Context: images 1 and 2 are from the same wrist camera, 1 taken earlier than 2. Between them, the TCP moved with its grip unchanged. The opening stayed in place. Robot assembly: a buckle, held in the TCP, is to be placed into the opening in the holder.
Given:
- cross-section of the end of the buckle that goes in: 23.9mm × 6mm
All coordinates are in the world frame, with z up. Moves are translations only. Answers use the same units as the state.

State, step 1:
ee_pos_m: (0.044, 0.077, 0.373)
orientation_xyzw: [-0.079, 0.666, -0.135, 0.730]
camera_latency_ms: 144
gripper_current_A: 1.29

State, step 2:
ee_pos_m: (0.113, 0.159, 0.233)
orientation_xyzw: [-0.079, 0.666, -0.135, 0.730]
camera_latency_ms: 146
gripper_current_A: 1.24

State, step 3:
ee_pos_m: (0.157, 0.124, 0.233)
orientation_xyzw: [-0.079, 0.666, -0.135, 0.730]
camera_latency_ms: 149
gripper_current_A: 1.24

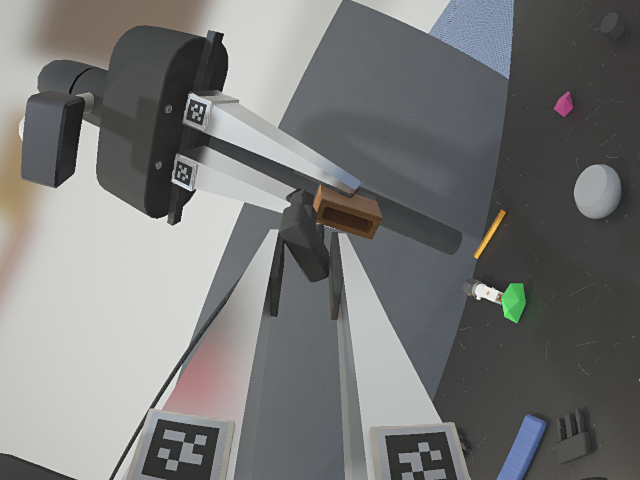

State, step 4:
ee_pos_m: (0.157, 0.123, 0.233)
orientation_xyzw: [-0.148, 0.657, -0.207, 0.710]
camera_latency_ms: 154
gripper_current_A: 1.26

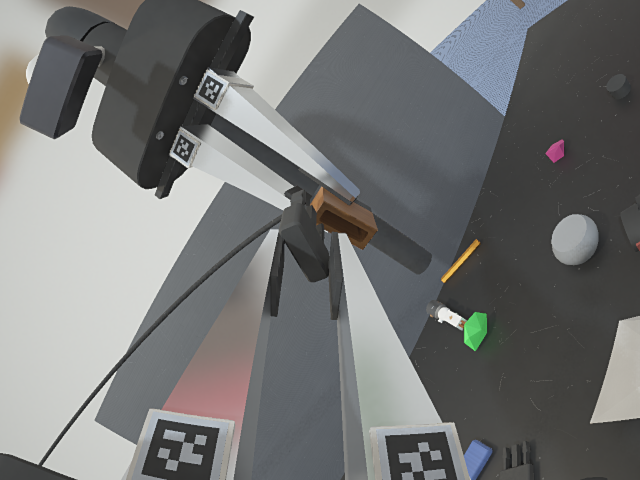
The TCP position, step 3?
(0.157, 0.124, 0.233)
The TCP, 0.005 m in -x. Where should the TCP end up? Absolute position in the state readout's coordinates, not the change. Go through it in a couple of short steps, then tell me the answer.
Now at (0.157, 0.123, 0.233)
Move by (-0.005, 0.000, 0.000)
x: 0.157 - 0.005 = 0.152
y: 0.123 + 0.000 = 0.123
z: 0.233 + 0.000 = 0.233
So: (0.152, 0.123, 0.233)
